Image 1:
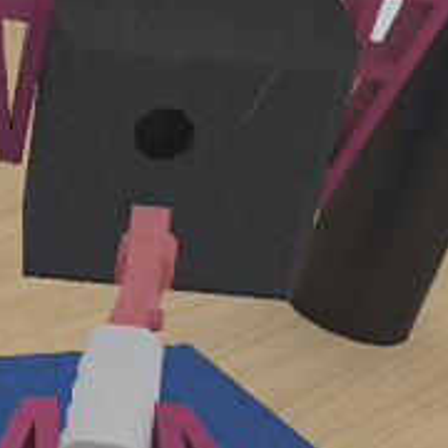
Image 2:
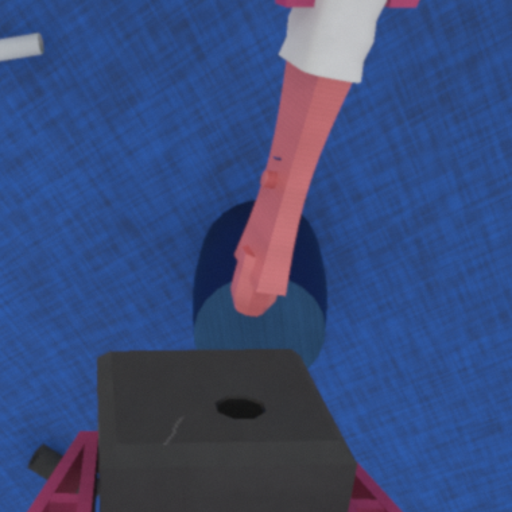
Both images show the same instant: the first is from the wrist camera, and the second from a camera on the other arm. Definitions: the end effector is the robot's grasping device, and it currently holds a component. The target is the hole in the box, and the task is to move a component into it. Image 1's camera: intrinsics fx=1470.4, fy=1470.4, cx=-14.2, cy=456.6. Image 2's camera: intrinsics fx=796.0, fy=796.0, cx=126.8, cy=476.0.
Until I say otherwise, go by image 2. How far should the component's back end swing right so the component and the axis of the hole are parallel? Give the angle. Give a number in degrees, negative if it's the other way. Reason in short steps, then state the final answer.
Tip at [248, 309]
30 mm back along its center line: [315, 75]
If it were straight, that would be at [271, 69]
The difference has a component of 44.6 px right
At about 8.6 px/mm, that's 44.6 / 8.6 = 5.2 mm
Its back end leans asin(5.2 / 30) = 10° that way, so its tip points left
=> -10
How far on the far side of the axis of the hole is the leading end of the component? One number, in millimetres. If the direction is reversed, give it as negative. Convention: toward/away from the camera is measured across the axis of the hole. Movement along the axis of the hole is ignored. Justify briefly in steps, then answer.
Image 2: tip at [248, 309], hole at [240, 406]
Image 1: tip at [150, 238], hole at [163, 136]
Let g be the gap along the axis, d the offset away from image 2's camera, and s the offset to the right in image 2
s ≈ -0.2 mm
In image 2 it looks 13.5 mm out along the axis: 0.88 g + 0.47 d = 13.5
In image 1 it looks 10.5 mm out along the axis: 0.46 g + 0.77 d - 0.44 s = 10.5
Solving: g = 11.9 mm, d = 6.4 mm
=> 6.4
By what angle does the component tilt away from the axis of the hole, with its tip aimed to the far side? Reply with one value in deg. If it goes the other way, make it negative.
1
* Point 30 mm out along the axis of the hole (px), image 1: [185, 279]
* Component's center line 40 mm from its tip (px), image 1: [108, 442]
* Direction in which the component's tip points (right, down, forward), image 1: [0.18, -0.57, 0.80]
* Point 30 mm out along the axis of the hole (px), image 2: [261, 186]
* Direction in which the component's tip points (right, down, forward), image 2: [-0.18, 0.79, 0.58]
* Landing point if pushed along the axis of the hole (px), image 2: [241, 386]
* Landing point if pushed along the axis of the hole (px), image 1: [144, 185]
